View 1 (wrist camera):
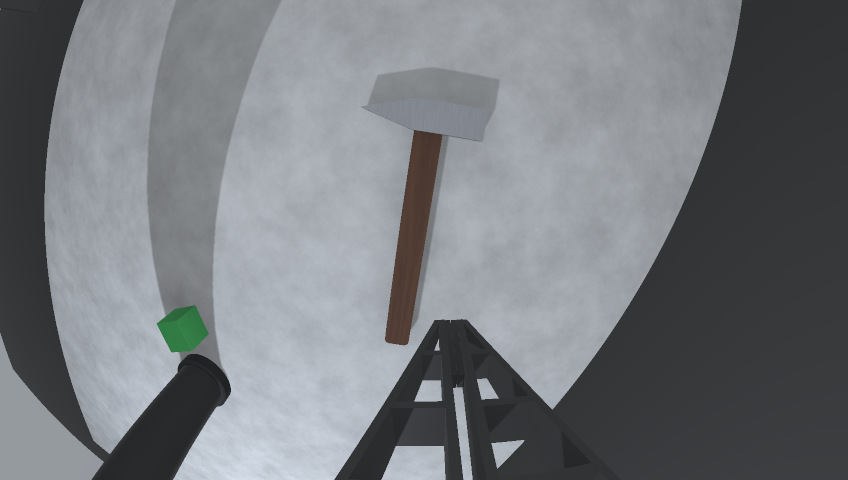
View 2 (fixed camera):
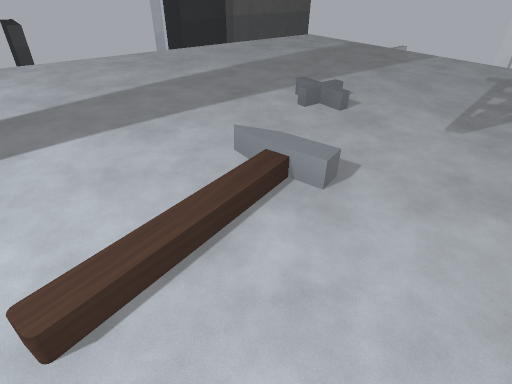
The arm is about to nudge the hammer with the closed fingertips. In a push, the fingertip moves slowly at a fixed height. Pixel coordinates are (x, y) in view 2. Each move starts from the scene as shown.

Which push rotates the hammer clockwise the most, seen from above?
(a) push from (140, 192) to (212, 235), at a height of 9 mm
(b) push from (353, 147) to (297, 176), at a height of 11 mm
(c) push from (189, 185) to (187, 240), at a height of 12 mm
(b)
